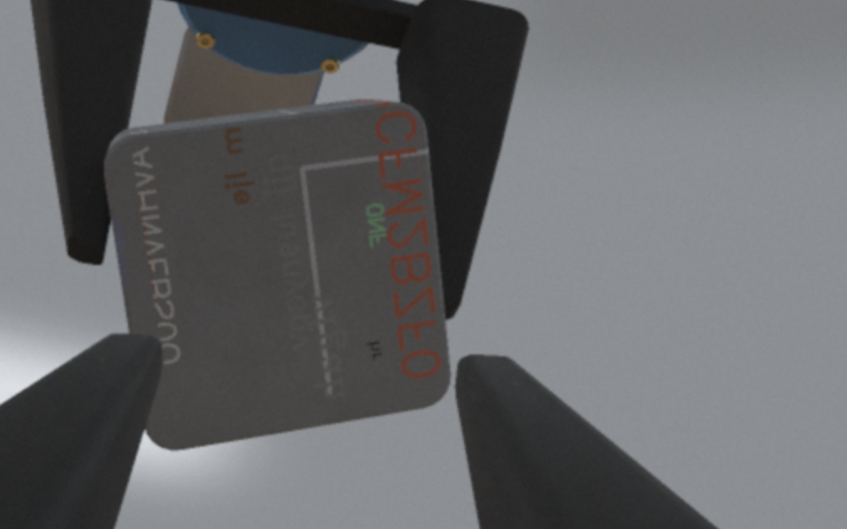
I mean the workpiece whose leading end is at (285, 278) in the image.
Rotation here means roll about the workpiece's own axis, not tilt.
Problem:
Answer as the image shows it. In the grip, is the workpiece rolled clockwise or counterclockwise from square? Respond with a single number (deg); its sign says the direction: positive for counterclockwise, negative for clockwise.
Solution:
18

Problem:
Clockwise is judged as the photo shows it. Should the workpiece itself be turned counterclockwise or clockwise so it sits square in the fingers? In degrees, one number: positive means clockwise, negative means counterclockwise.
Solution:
18
